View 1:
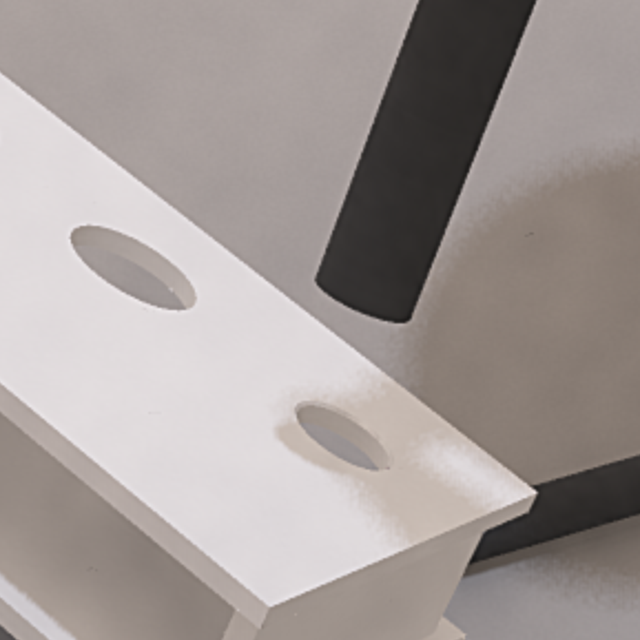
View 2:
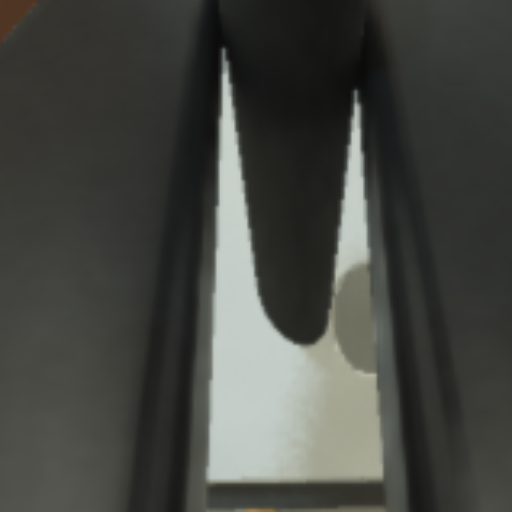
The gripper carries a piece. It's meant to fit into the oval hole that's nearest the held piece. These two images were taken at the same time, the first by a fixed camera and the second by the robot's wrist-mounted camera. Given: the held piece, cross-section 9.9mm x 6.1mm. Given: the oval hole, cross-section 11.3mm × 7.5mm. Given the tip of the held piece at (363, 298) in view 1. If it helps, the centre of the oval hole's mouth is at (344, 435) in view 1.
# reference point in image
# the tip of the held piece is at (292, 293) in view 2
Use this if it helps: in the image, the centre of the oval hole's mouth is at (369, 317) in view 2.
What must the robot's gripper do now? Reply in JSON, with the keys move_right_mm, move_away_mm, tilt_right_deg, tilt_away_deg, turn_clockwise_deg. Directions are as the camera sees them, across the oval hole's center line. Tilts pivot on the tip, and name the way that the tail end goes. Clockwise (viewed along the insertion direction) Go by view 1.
{"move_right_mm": 3.7, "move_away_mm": 6.9, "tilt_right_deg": 2, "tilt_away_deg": -1, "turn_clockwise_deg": 21}
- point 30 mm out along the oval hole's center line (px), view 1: (454, 189)
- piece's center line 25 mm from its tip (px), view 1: (451, 68)
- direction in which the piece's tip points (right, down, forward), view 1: [-0.39, 0.82, 0.42]
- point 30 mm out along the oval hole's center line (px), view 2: (386, 272)
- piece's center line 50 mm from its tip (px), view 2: (290, 134)
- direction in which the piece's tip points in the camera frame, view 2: [0.00, 0.34, 0.94]
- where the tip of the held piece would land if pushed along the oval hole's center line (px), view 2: (293, 319)
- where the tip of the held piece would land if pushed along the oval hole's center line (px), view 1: (295, 452)
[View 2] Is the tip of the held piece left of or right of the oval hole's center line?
left
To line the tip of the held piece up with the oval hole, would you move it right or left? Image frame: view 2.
right
